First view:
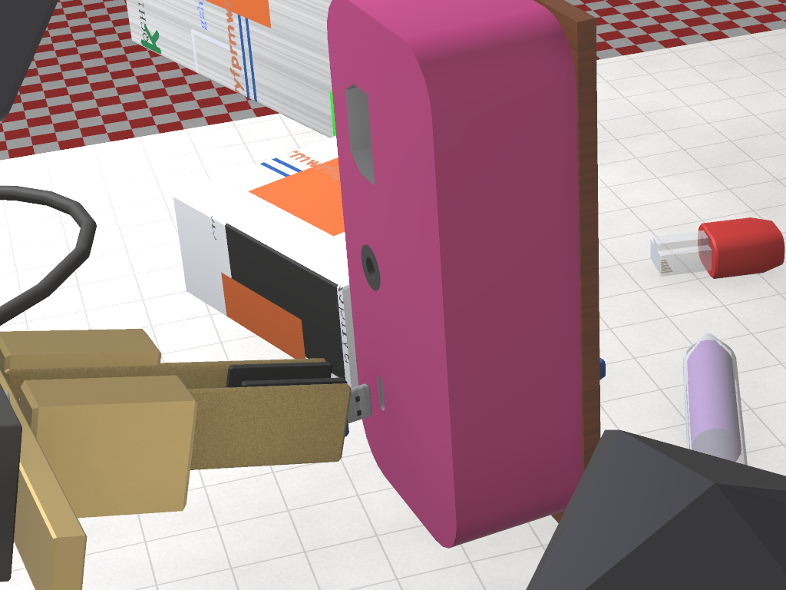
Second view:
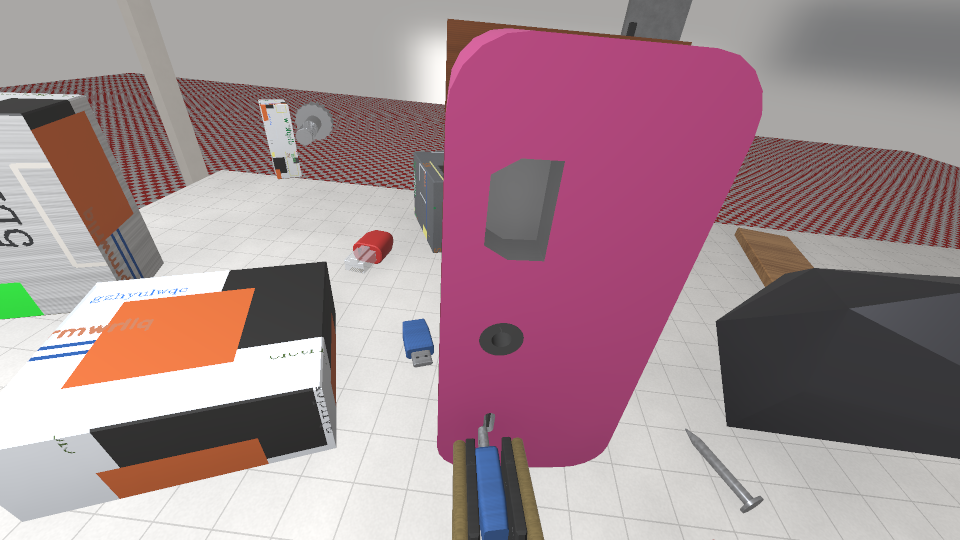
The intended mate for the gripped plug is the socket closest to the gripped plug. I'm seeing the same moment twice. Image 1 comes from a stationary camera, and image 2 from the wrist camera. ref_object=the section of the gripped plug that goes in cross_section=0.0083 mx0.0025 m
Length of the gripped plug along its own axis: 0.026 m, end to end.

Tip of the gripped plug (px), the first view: (369, 399)
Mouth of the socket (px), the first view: (381, 393)
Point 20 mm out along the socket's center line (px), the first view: (299, 417)
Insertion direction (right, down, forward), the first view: [0.91, -0.25, 0.33]
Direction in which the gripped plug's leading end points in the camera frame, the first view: [0.89, -0.27, 0.37]
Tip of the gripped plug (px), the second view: (482, 434)
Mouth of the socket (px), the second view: (488, 422)
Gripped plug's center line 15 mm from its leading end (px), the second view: (489, 490)
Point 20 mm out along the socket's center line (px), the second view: (495, 498)
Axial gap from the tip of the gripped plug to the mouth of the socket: 2.3 mm
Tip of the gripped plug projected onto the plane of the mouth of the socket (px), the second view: (481, 426)
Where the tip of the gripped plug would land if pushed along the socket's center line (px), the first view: (378, 396)
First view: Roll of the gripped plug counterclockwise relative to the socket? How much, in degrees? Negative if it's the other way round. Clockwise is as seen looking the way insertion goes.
4
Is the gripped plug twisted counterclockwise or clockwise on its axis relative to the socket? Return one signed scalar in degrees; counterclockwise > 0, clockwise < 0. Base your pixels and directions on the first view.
4
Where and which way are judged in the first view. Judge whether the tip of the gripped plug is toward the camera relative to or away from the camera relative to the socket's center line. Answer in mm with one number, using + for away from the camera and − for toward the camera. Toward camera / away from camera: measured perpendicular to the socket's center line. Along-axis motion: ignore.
2.6
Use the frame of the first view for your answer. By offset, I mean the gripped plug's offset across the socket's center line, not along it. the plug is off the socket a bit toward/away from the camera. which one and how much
away, 2.6 mm
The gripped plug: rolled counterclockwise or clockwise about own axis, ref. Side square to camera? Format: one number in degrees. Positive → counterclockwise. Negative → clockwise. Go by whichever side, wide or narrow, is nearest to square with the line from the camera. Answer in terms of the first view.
-30
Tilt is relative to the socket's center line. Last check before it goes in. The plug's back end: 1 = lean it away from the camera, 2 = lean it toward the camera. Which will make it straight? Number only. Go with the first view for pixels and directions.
1
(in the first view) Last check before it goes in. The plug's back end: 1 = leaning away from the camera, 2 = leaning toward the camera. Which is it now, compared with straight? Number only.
2
